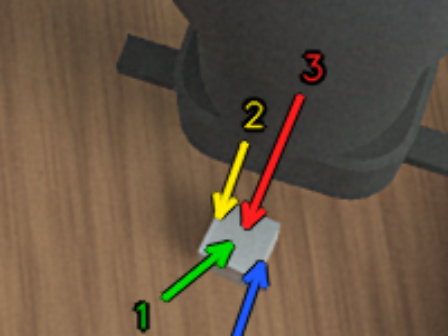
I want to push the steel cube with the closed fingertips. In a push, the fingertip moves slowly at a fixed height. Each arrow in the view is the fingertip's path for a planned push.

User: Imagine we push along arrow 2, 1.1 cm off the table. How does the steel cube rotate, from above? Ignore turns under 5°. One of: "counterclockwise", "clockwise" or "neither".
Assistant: counterclockwise
